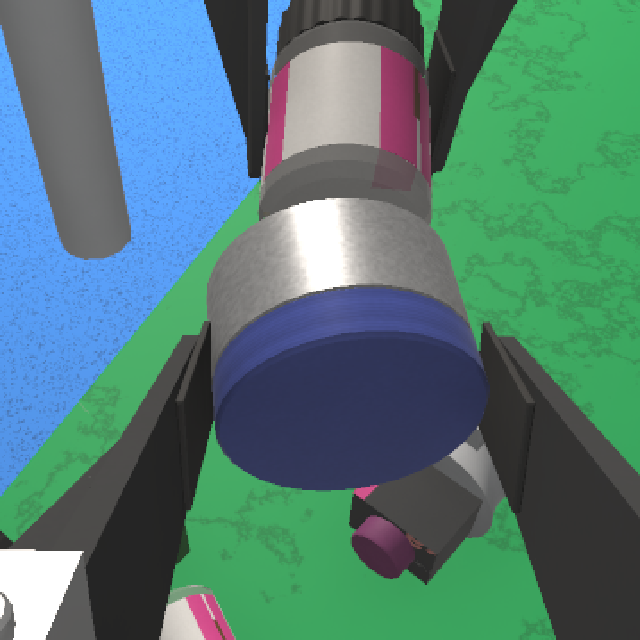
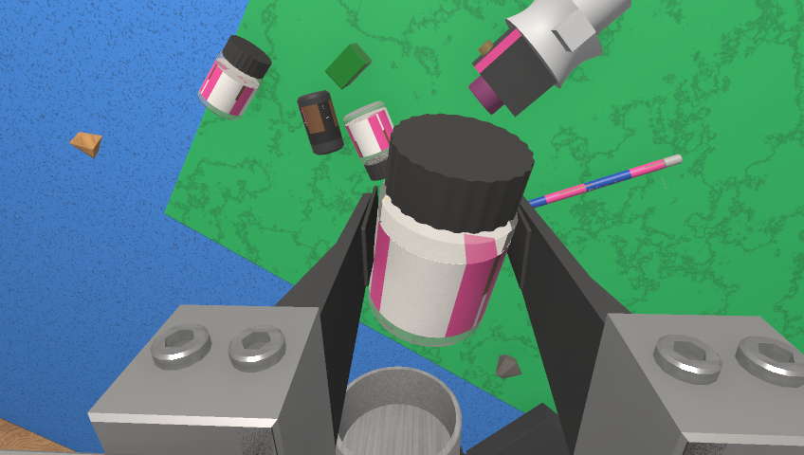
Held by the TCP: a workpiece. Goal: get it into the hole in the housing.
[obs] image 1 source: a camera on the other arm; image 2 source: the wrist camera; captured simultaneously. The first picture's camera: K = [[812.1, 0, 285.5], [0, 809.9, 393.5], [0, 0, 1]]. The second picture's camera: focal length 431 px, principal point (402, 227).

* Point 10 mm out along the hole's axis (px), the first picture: (320, 245)
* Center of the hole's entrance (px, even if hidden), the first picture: (328, 291)

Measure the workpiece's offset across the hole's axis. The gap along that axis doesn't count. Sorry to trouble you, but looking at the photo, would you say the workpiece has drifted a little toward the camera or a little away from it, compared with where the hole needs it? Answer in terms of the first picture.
away
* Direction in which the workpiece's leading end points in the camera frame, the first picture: [-0.06, 0.90, -0.42]
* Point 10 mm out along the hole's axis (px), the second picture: (395, 385)
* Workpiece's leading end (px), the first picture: (344, 228)
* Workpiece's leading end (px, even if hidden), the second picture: (425, 303)

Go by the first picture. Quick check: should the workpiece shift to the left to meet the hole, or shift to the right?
It should shift to the left.
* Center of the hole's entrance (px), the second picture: (396, 412)
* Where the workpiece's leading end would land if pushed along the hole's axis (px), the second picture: (424, 378)
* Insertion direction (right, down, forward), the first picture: [0.10, 0.80, -0.59]
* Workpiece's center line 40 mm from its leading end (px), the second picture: (454, 180)
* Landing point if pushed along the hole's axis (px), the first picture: (368, 344)
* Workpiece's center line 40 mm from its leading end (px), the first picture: (349, 68)

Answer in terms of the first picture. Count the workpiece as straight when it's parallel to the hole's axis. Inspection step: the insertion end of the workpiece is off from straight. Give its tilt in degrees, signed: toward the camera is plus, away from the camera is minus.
-9°

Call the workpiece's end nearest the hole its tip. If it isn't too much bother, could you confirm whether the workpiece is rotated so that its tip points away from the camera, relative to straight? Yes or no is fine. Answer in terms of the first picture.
Yes

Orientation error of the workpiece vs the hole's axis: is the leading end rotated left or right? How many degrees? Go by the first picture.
Left, 11°

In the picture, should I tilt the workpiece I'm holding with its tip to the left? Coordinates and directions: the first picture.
No

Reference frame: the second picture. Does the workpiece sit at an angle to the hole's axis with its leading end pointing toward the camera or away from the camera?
Away

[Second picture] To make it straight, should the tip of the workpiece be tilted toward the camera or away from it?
The tip should be tilted 12° toward the camera.

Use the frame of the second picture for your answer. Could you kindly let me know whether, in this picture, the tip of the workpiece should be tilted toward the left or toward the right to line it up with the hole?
The tip should be tilted toward the right.

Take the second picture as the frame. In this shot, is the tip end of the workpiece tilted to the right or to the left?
It's tilted to the left.
